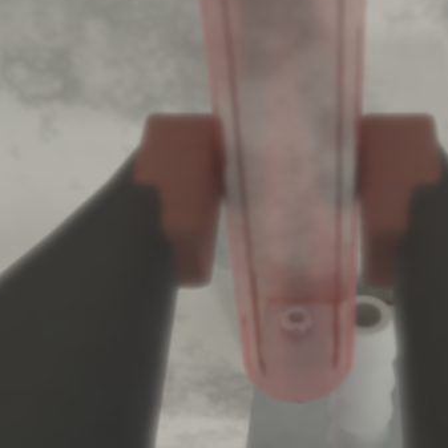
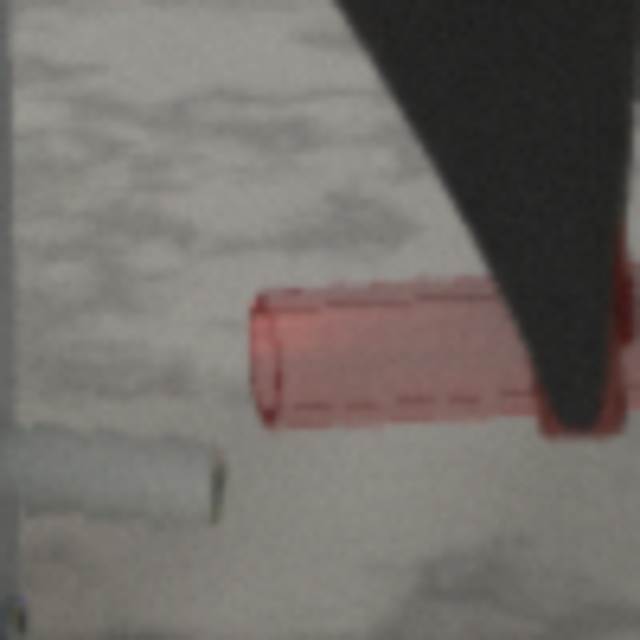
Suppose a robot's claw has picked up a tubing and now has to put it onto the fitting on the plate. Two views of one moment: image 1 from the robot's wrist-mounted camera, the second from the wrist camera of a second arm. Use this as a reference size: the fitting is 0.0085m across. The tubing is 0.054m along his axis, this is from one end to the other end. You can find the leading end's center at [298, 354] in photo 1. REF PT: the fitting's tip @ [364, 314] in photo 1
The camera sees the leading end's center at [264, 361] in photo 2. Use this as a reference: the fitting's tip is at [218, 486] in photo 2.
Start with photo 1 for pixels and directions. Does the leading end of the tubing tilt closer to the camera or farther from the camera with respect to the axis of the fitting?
Farther
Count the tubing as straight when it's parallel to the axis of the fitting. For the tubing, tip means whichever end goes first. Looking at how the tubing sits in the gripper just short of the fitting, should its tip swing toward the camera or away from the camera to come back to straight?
Its tip should swing 9° toward the camera.
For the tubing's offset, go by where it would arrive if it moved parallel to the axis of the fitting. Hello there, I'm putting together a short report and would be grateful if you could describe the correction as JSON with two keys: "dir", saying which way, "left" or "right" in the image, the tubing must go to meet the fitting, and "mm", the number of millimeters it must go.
{"dir": "right", "mm": 8}
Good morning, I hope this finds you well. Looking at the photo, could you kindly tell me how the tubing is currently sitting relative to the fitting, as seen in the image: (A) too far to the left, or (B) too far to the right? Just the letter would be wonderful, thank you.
A
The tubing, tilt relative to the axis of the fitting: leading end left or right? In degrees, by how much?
0°
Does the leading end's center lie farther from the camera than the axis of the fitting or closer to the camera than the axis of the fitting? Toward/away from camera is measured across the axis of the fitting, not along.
Closer
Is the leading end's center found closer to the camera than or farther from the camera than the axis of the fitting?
Closer
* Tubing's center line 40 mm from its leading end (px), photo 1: [285, 63]
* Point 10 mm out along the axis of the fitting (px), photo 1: [367, 251]
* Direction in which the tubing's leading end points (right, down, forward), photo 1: [0.00, 0.75, 0.66]
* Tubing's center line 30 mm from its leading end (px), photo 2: [601, 338]
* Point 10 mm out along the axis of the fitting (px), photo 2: [331, 497]
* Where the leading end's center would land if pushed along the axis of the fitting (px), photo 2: [235, 358]
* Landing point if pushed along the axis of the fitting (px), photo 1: [298, 370]
